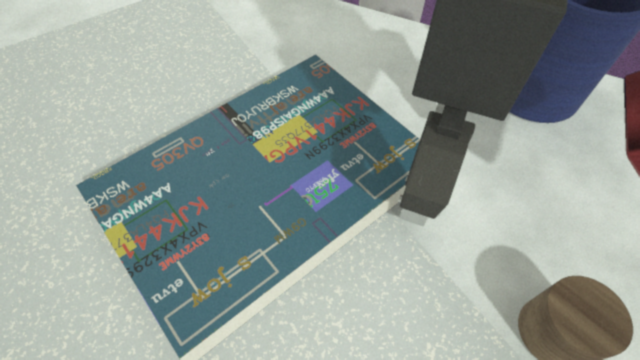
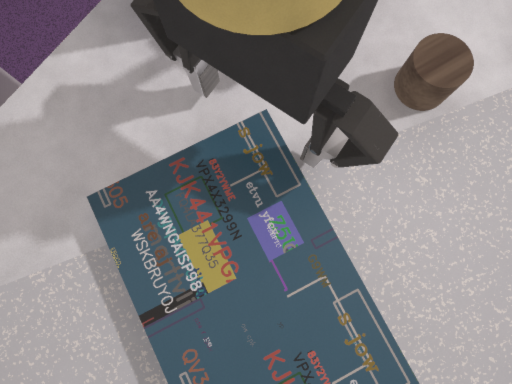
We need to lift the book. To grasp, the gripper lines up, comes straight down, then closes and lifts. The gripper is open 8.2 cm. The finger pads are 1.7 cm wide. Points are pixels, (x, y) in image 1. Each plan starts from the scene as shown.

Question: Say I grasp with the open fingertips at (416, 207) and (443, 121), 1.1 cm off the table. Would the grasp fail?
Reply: Yes.

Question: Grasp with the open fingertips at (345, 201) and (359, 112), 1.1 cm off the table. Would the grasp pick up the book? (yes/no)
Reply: no
